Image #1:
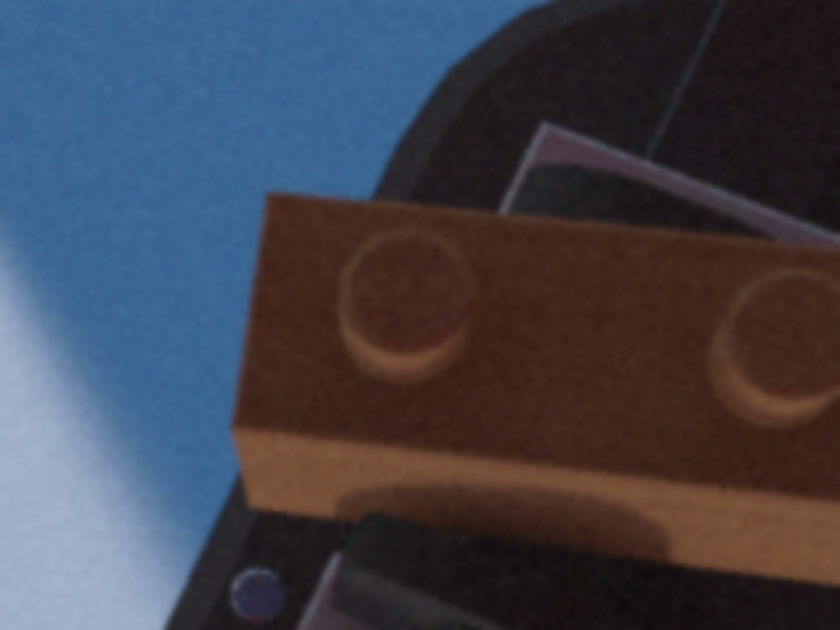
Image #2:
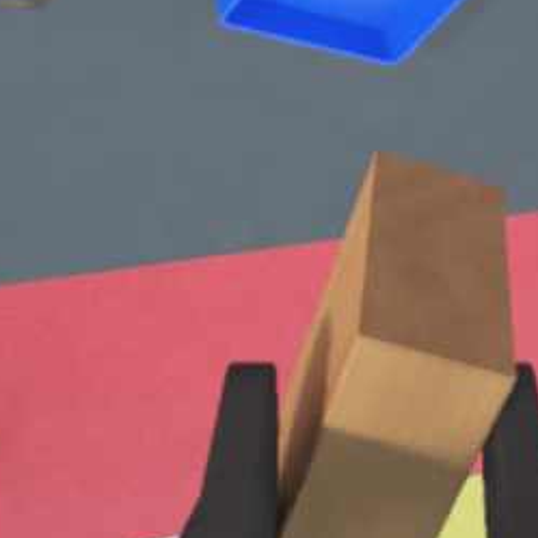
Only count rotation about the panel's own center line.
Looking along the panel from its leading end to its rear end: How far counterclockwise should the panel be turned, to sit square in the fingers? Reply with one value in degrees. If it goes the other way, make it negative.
-17
